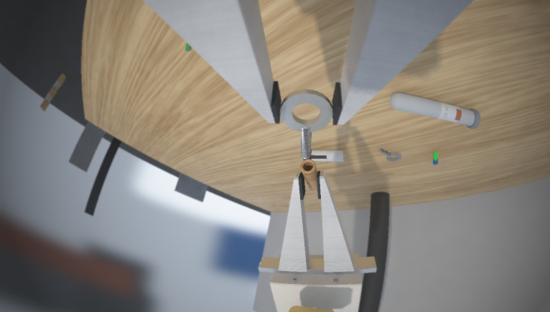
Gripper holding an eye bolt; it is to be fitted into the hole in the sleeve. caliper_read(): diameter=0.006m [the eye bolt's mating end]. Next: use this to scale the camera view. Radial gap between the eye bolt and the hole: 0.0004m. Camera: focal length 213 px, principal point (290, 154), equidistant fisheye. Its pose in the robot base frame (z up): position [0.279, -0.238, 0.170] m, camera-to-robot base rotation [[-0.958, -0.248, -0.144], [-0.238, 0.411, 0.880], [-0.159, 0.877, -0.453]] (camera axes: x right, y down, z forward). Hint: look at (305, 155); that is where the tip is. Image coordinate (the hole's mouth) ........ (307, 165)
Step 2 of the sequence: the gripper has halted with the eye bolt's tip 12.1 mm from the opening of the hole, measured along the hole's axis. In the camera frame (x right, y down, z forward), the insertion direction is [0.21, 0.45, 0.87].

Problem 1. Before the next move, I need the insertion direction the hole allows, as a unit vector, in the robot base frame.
[-0.44, 0.90, -0.03]

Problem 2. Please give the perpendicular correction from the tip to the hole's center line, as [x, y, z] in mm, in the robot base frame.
[0.1, 0.1, 2.0]

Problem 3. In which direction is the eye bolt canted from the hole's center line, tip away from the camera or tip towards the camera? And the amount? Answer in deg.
Towards, 6.8°

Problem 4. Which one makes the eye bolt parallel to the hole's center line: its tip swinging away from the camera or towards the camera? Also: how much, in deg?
Away, 6.8°

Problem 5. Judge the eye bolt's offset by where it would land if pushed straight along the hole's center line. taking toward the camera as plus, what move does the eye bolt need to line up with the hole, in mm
+1.7 mm

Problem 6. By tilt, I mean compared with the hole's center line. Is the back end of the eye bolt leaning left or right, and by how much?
Right, 11.4°

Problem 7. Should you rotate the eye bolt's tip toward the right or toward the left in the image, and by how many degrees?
Toward the right, 11.4°

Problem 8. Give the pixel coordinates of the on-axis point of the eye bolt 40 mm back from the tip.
(306, 105)

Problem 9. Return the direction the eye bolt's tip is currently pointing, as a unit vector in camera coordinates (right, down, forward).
[0.05, 0.60, 0.80]

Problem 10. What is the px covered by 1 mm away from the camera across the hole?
1.4

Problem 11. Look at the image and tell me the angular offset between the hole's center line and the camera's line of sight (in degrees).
25.1°

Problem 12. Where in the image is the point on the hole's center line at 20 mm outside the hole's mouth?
(303, 152)

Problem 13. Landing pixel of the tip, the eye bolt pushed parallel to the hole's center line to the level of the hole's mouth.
(308, 163)

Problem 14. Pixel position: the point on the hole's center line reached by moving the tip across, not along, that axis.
(305, 157)
